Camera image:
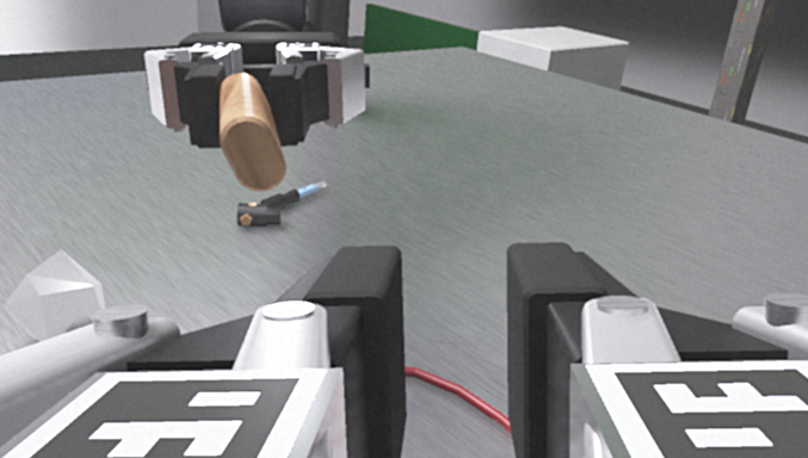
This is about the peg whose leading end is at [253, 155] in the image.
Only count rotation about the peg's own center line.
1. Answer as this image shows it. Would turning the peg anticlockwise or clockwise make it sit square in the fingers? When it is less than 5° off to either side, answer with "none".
clockwise
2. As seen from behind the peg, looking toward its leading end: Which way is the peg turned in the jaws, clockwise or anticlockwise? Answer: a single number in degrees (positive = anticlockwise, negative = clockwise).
-20
